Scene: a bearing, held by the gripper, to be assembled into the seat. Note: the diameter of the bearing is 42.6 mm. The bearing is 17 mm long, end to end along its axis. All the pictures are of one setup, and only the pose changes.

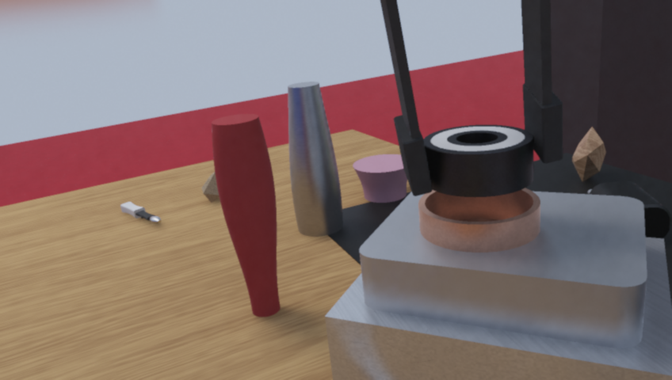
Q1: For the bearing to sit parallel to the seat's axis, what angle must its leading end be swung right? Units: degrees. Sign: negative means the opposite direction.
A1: 0.1
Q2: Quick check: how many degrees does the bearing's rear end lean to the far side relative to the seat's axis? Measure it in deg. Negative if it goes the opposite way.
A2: -0.2
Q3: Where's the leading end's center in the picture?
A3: [477, 178]
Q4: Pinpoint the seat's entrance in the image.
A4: [477, 200]
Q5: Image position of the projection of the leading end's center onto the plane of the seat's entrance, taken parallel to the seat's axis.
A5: [478, 201]
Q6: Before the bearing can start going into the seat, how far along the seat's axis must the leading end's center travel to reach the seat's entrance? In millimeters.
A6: 9.9 mm

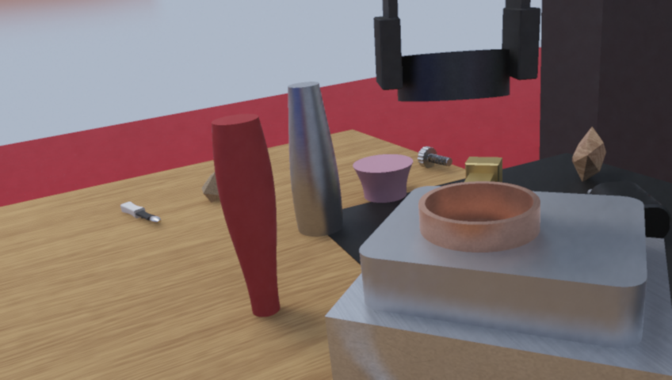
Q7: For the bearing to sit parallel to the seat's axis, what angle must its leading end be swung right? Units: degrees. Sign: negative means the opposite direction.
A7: 0.6
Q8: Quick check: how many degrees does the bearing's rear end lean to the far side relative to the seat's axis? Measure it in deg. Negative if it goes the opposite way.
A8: 8.5
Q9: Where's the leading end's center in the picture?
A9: [452, 97]
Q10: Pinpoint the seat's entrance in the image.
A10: [477, 200]
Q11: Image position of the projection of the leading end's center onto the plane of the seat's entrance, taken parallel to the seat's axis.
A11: [456, 200]
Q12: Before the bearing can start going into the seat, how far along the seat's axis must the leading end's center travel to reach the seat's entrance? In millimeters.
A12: 43.2 mm

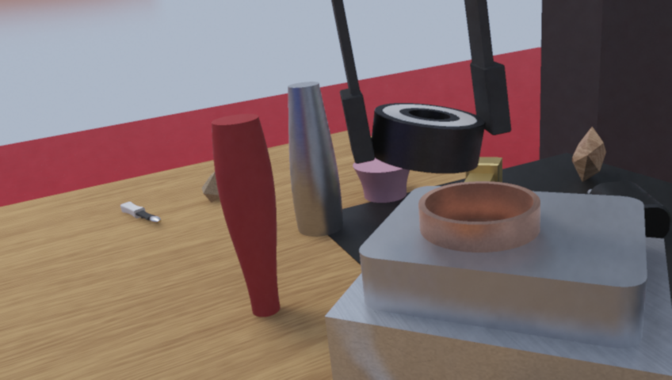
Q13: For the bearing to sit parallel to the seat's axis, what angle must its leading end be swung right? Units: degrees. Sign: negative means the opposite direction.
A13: 10.6
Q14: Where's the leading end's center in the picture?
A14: [423, 156]
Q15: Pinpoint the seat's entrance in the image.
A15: [477, 200]
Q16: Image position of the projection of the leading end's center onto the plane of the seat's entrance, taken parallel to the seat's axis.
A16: [426, 207]
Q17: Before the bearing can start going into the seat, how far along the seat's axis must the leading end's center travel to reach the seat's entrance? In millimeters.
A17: 21.9 mm

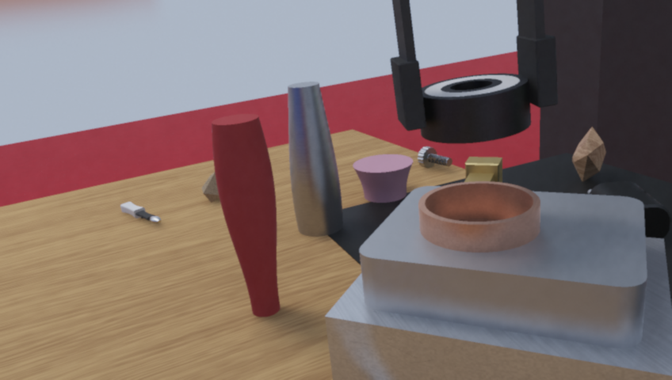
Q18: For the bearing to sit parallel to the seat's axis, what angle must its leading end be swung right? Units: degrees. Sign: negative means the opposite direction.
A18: -3.4
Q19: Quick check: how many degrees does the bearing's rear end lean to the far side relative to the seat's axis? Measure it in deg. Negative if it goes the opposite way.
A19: -1.1
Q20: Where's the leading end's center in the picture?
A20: [474, 127]
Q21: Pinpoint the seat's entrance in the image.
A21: [477, 200]
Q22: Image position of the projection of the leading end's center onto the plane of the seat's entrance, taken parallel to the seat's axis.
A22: [476, 198]
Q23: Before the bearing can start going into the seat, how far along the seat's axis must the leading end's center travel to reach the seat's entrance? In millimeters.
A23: 30.3 mm
